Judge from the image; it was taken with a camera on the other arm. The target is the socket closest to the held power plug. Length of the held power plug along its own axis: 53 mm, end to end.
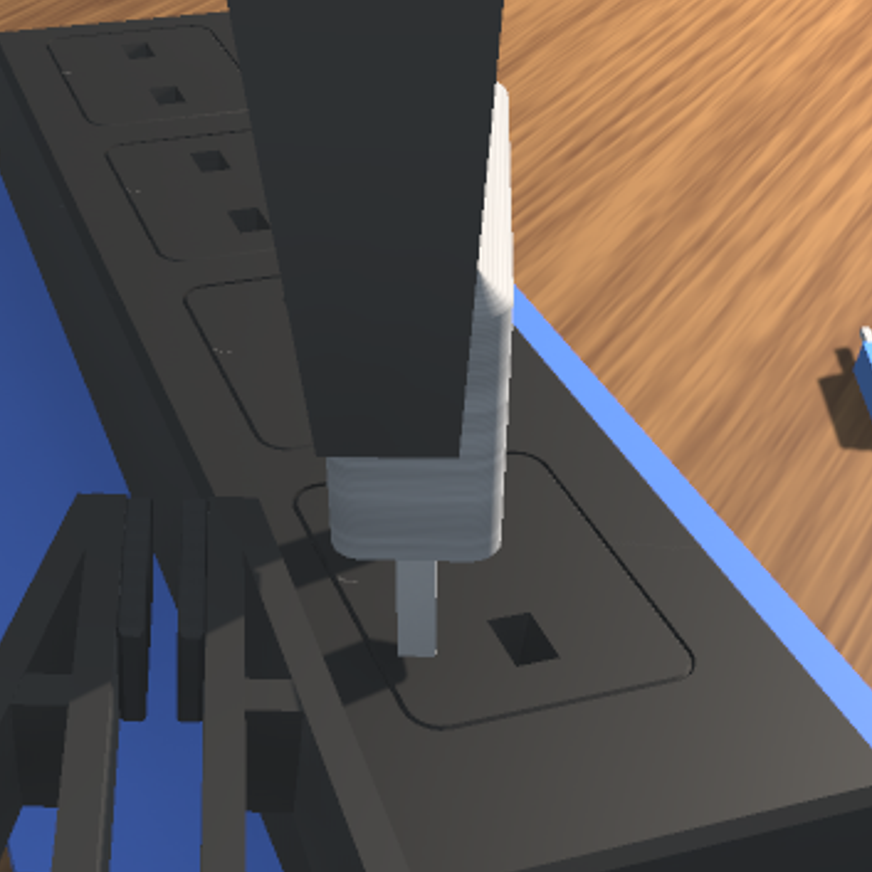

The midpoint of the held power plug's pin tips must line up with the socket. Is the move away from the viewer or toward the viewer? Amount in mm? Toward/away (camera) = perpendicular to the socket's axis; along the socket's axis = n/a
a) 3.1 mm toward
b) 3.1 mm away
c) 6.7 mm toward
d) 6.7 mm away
b

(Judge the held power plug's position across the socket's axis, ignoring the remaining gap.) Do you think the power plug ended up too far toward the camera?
Yes

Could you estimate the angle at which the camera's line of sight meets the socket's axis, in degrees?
50°

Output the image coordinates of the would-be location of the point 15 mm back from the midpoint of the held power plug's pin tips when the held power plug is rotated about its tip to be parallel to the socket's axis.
(435, 459)

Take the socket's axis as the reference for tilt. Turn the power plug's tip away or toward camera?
toward

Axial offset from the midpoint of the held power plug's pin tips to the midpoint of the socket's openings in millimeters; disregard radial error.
2.8 mm

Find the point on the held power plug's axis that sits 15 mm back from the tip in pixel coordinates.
(419, 468)

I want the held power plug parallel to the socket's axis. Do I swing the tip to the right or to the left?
left

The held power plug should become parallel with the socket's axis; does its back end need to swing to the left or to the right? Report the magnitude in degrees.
right, 5°

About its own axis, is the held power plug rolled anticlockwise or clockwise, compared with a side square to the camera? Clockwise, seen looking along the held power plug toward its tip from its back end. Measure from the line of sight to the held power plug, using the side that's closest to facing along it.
clockwise

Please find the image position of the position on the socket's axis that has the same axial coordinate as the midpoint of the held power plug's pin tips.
(485, 557)

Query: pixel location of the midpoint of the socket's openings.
(481, 575)

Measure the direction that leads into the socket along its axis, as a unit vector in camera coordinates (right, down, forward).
[-0.02, 0.77, 0.63]

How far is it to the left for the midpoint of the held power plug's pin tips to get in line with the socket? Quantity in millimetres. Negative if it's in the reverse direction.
-7.1

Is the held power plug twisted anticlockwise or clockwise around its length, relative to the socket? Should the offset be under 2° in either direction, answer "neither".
clockwise

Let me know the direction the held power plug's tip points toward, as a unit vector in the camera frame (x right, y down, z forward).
[0.10, 0.71, 0.70]

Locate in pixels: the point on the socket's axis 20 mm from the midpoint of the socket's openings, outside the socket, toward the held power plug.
(506, 437)

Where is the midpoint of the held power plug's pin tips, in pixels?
(420, 564)

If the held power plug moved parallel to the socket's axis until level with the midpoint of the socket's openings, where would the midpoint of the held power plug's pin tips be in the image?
(417, 582)
